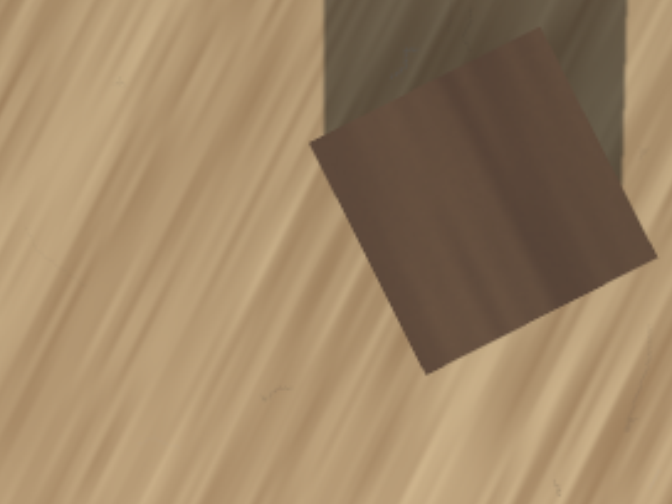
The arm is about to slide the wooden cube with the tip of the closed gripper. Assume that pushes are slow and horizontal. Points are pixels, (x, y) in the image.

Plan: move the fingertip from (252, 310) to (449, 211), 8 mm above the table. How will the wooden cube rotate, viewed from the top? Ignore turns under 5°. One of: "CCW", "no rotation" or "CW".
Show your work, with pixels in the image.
In the image, it goes mostly right.
The center of mass is at (477, 199).
The push's line passes through the center of mass.
Pushing right, through the center of mass, slides it with almost no turn.
Answer: no rotation
